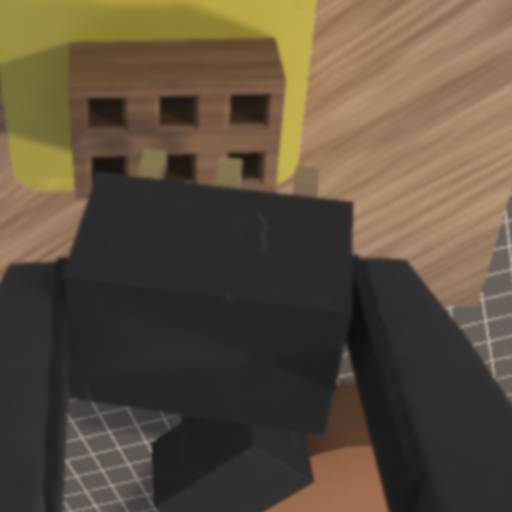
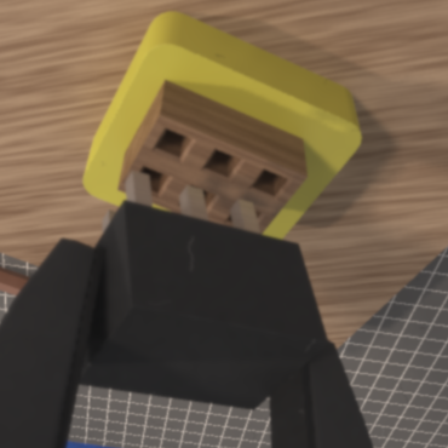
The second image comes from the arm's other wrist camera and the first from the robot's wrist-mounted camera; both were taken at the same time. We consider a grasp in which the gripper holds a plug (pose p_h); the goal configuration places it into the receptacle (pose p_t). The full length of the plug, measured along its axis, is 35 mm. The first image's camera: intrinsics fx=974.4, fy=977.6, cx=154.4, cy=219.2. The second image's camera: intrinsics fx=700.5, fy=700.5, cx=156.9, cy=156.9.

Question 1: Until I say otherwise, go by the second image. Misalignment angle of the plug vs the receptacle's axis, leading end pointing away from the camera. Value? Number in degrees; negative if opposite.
-5

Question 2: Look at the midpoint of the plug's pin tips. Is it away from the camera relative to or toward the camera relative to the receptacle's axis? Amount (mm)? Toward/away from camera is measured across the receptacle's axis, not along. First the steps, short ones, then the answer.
The second image: leading end at [177, 211], receptacle at [210, 183]
The first image: leading end at [227, 197], receptacle at [176, 142]
Let g be the gap along the axis, d the offset away from the second image's camera, and s the offset to the right in the second image
s ≈ -6.6 mm
In the second image it looks 6.2 mm out along the axis: 0.66 g + 0.75 d + 0.02 s = 6.2
In the first image it looks 9.5 mm out along the axis: 0.59 g - 0.77 d + 0.25 s = 9.5
Solving: g = 13.9 mm, d = -3.8 mm
Answer: toward, 3.8 mm

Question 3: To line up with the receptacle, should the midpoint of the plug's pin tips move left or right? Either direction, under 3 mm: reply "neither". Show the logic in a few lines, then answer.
Leading end at [177, 211], receptacle at [210, 183]
Gap along the axis ≈ 14.0 mm
Pushed straight in, it lands at [181, 168]
Its miss has a component of 29.5 px left
Scale that way ≈ 4.44 px/mm
Offset = 29.5 / 4.44 = 6.6 mm
Answer: right

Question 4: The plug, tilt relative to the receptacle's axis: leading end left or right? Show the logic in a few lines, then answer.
Leading end at [177, 211]
30 mm back along its center line: [196, 337]
If it were straight, that would be at [166, 329]
The difference has a component of 30.8 px right
At about 5.67 px/mm, that's 30.8 / 5.67 = 5.4 mm
Its tail end leans asin(5.4 / 30) = 10° that way, so its leading end points left
Answer: left
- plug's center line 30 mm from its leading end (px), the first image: [204, 330]
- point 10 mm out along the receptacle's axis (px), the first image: [179, 178]
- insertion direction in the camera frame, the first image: [-0.04, -0.65, 0.76]
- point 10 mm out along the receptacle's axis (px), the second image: [208, 214]
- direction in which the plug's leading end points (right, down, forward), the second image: [-0.09, -0.69, 0.72]
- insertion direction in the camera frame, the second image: [0.09, -0.63, 0.77]
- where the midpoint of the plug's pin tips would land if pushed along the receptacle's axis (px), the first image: [220, 145]
